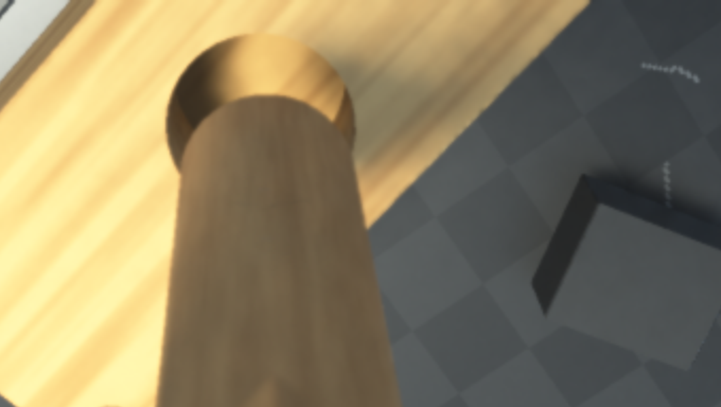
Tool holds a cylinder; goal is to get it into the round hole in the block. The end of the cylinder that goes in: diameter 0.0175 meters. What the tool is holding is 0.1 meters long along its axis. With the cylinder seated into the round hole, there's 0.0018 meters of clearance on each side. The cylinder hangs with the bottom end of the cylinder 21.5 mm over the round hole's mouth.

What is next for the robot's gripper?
It's lined up and straight, so guide it straight in.

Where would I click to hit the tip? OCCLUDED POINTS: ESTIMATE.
[268, 181]

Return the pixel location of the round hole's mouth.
[261, 129]

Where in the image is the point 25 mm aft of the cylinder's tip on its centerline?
[272, 266]

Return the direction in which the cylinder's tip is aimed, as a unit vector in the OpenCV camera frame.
[-0.08, -0.47, 0.88]

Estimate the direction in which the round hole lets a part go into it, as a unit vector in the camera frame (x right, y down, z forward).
[-0.07, -0.47, 0.88]

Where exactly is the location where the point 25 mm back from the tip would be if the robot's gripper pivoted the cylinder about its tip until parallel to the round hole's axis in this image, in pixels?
[271, 266]

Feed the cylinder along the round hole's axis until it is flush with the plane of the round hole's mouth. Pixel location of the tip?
[266, 123]
